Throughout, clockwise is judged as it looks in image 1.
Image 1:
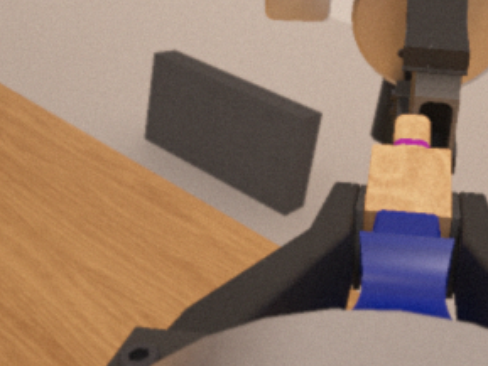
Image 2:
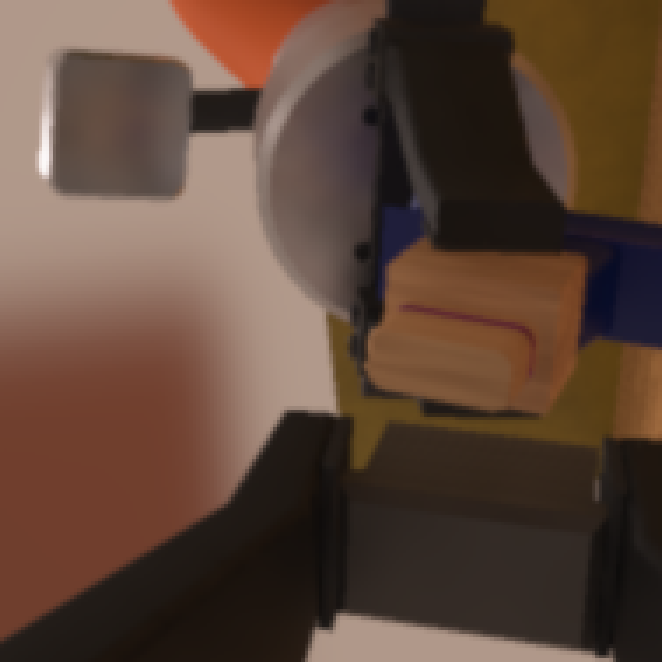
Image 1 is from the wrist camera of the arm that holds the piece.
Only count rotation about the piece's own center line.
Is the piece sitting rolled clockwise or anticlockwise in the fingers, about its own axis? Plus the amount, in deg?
0 degrees
